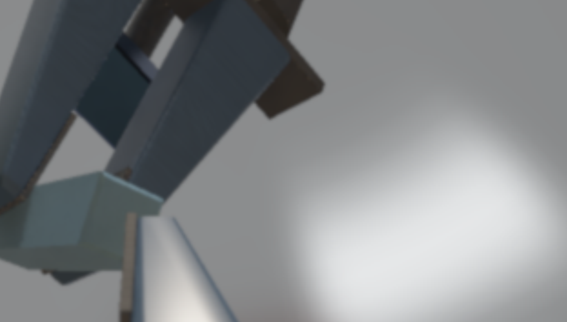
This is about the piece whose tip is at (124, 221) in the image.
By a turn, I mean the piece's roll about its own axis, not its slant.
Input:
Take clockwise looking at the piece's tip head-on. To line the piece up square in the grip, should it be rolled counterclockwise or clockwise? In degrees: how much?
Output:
19.0° clockwise
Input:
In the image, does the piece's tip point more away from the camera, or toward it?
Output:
Toward
